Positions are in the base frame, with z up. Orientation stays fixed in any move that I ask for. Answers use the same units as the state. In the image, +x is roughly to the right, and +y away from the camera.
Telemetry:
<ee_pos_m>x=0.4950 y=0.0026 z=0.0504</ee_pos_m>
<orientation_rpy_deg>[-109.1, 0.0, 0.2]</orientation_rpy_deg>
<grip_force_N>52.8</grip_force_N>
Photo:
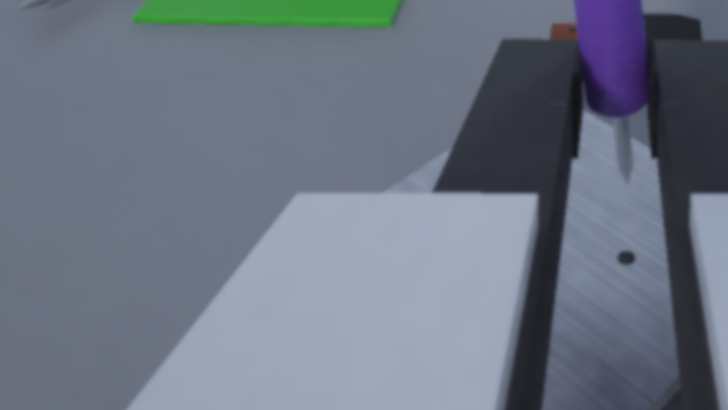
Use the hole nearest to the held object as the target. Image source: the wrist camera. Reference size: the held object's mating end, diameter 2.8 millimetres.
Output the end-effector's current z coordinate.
0.0504 m
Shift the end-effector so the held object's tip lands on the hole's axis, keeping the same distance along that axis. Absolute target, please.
x=0.4950 y=0.0007 z=0.0504
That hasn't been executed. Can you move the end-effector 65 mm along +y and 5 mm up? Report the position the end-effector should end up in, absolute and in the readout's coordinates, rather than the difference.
x=0.4950 y=0.0676 z=0.0554
